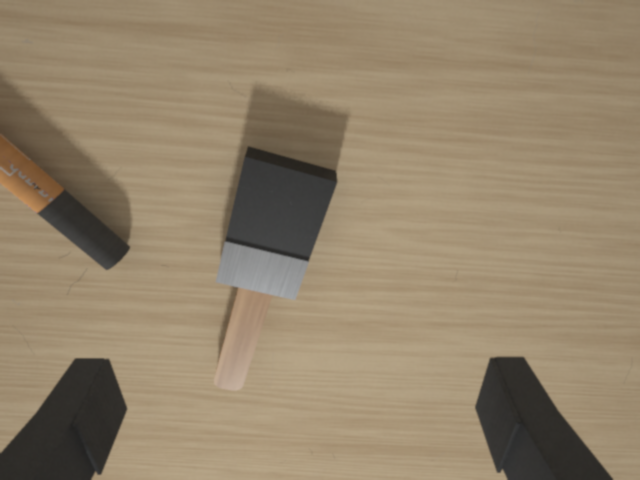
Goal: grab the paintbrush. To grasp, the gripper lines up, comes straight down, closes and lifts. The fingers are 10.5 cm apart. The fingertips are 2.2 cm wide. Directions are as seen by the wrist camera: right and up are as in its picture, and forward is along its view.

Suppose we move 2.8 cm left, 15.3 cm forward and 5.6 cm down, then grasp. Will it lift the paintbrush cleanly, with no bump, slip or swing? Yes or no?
No

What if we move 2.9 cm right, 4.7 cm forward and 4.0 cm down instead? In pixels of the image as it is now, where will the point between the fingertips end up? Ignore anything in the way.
(378, 448)

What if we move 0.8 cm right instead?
(327, 383)

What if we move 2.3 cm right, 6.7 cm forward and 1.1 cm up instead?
(360, 310)

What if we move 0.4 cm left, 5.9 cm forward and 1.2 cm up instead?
(297, 310)
